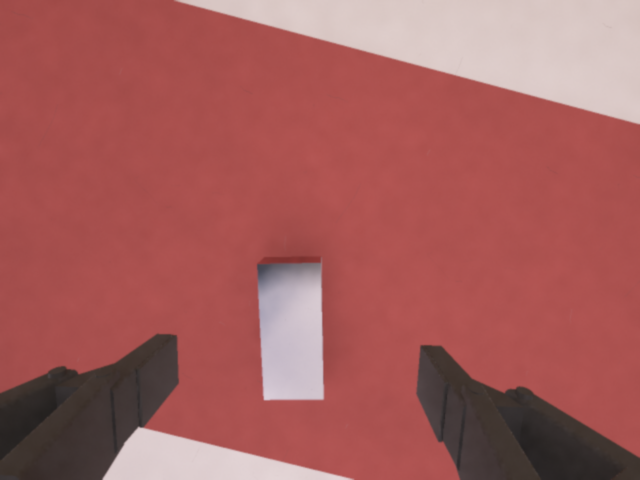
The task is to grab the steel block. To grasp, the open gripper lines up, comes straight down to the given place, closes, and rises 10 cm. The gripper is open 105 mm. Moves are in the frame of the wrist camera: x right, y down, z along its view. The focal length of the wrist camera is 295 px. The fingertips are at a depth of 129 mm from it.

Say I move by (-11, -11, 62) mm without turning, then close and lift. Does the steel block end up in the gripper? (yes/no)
no

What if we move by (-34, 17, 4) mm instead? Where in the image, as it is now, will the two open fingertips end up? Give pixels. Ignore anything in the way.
(108, 392) and (338, 403)

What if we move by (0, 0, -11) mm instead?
(165, 370) and (427, 382)
